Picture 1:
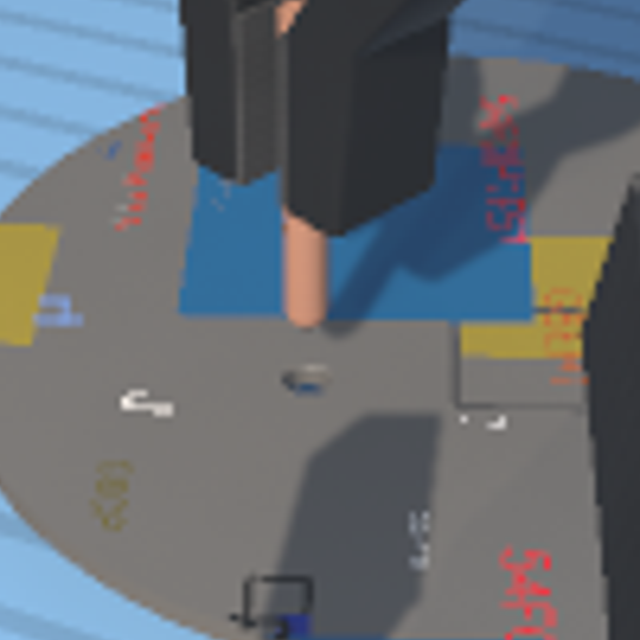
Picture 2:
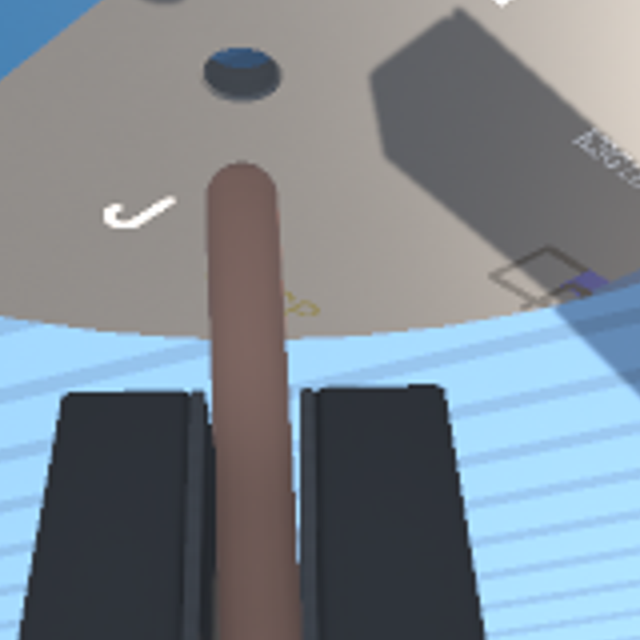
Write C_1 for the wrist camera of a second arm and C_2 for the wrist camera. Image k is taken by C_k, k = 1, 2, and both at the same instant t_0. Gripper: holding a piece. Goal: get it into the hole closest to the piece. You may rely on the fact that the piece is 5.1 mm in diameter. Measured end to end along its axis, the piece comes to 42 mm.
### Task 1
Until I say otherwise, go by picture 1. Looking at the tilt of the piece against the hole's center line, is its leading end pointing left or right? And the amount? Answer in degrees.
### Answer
1° right
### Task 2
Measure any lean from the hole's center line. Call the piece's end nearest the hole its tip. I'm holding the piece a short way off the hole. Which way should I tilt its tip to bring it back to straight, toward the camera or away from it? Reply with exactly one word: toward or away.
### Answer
toward
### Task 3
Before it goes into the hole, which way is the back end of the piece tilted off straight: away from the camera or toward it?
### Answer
The back end is tilted 4° toward the camera.
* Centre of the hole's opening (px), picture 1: (307, 378)
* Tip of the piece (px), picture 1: (307, 323)
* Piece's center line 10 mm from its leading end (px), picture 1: (306, 255)
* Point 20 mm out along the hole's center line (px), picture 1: (308, 238)
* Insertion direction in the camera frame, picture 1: [0.03, 0.85, 0.52]
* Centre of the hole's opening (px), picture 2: (240, 75)
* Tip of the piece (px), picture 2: (240, 168)
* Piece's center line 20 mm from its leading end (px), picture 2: (252, 430)
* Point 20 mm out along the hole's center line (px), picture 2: (239, 312)
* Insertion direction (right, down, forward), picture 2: [-0.02, -0.88, 0.48]
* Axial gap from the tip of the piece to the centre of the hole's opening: 8 mm
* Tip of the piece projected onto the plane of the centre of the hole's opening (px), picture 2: (240, 76)
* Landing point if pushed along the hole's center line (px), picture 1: (306, 379)
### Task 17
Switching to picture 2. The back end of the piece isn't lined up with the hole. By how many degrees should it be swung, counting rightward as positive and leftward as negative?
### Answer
-2°
